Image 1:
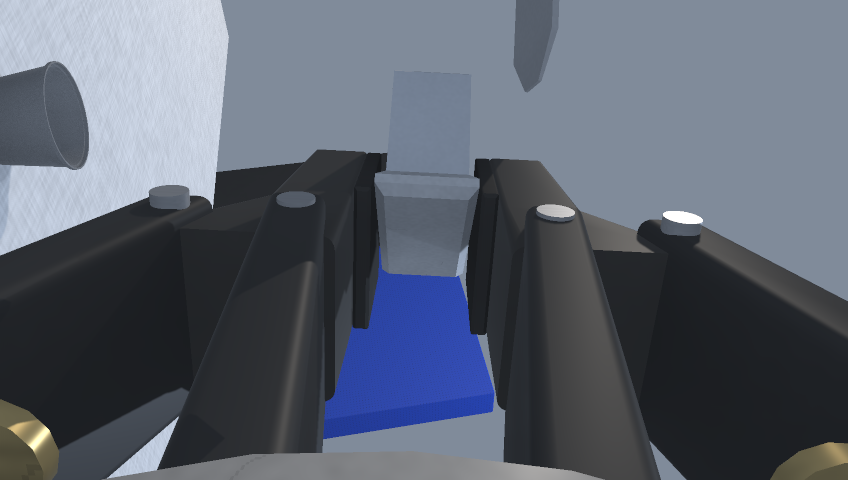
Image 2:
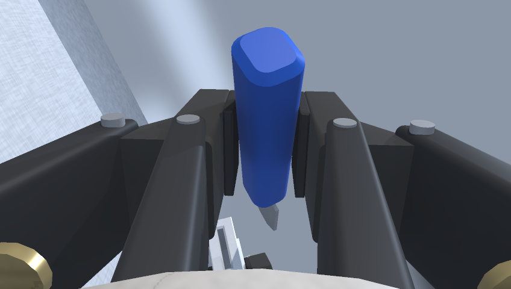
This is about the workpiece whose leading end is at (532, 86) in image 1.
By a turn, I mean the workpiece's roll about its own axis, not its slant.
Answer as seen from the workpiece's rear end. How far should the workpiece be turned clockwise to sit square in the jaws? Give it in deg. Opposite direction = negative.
29
